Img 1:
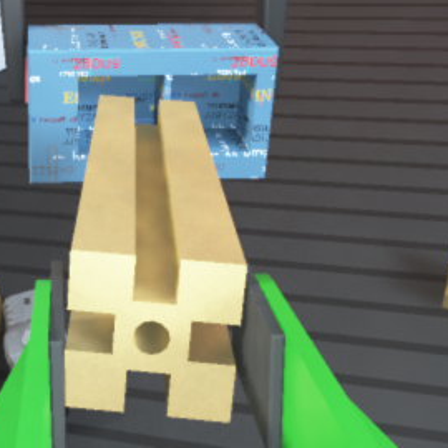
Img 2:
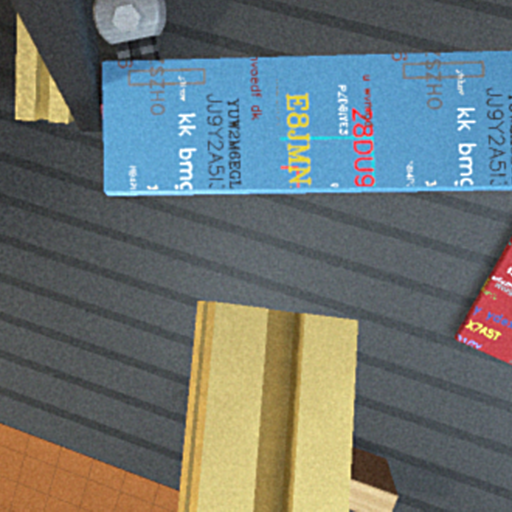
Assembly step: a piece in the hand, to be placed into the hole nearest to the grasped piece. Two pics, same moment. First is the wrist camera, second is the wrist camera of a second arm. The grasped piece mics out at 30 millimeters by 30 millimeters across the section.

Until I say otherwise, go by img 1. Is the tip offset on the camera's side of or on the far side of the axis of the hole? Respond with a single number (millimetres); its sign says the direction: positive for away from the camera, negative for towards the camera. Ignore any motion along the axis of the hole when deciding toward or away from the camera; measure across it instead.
-1
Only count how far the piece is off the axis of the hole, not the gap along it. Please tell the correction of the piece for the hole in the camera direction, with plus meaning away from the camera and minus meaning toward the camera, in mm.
+1 mm
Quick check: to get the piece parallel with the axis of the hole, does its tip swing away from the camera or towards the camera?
towards
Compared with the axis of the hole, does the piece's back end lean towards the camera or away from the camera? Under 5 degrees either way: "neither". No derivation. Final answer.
towards
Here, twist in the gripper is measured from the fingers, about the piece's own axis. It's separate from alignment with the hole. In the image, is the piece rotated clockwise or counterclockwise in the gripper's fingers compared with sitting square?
clockwise
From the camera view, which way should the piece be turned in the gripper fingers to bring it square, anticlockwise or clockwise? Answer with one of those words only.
anticlockwise
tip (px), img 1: (143, 143)
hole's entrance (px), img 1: (120, 115)
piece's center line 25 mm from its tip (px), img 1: (144, 170)
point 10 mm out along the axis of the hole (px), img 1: (123, 128)
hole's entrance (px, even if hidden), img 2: (246, 192)
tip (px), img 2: (270, 309)
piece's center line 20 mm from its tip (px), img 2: (263, 399)
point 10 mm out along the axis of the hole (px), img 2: (247, 234)
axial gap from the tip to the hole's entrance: 27 mm
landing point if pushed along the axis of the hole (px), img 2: (267, 192)
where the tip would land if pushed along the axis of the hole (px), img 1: (132, 108)
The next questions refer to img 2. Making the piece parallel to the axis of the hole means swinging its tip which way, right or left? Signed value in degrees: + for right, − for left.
-6
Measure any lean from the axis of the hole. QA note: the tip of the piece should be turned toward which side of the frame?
Left
